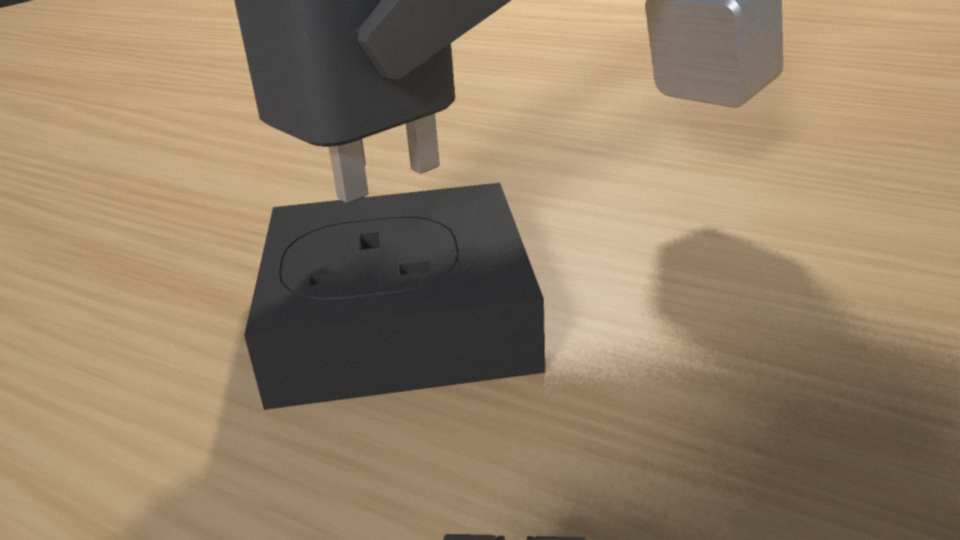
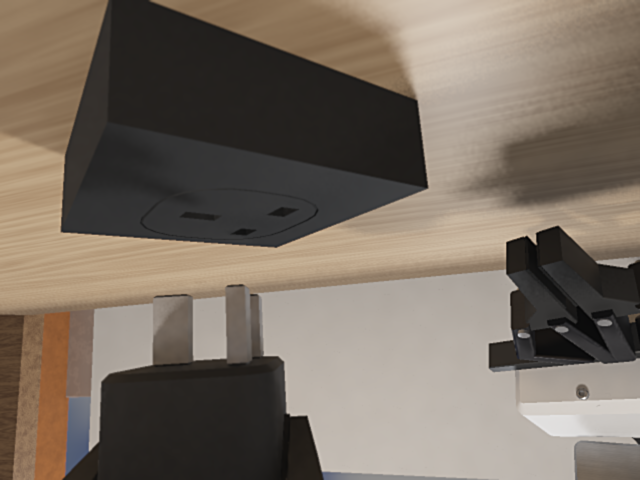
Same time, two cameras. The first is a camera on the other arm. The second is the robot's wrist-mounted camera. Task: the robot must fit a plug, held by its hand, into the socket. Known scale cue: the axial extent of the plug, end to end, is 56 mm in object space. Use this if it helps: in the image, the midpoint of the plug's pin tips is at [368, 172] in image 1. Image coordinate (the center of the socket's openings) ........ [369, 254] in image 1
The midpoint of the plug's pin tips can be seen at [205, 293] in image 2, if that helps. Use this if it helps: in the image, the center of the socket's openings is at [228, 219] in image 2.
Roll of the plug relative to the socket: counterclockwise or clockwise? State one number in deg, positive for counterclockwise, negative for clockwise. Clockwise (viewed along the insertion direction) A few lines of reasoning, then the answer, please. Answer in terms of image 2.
Across its tip, its midline runs from [156, 296] to [254, 290]
Matched to the socket, that would run from [155, 293] to [249, 293]
So it's rolled about 35° counterclockwise
Answer: 35

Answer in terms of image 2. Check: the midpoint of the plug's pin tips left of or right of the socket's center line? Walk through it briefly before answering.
Tip at [205, 293], socket at [228, 219]
Gap along the axis ≈ 19.3 mm
Pushed straight in, it lands at [204, 214]
Its miss has a component of 24.4 px left
Scale that way ≈ 4.09 px/mm
Offset = 24.4 / 4.09 = 6.0 mm
Answer: Left

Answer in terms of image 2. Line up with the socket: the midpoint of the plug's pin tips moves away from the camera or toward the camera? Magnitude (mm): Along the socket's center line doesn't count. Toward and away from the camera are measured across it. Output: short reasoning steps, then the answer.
Image 2: tip at [205, 293], socket at [228, 219]
Image 1: tip at [368, 172], socket at [369, 254]
Let g be the gap along the axis, d the offset away from image 2's camera, and s the offset to the right in image 2
s ≈ -6.0 mm
In image 2 it looks 17.2 mm out along the axis: 0.96 g + 0.27 d + 0.01 s = 17.2
In image 1 it looks 2.7 mm across the axis (right is positive): -0.94 d + 0.33 s = 2.7
Solving: g = 19.4 mm, d = -5.0 mm
Answer: Away, 5.0 mm

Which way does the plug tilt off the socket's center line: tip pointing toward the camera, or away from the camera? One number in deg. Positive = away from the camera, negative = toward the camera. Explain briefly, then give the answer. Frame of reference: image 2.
Tip at [205, 293]
30 mm back along its center line: [207, 429]
If it were straight, that would be at [207, 429]
The difference has a component of 0.0 px away from the camera
At about 0.93 px/mm, that's 0.0 / 0.93 = 0.0 mm
Its rear end leans asin(0.0 / 30) = 0° that way
Answer: 0
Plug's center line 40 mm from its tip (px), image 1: [344, 9]
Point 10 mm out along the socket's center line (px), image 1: [364, 219]
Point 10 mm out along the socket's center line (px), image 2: [229, 257]
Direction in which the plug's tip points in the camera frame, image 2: [-0.06, -0.98, 0.20]
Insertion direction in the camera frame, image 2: [-0.06, -0.98, 0.20]
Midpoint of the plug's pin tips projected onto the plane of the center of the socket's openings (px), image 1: [377, 239]

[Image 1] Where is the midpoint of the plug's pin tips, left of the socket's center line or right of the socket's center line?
Right

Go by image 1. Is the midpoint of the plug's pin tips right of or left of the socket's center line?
Right
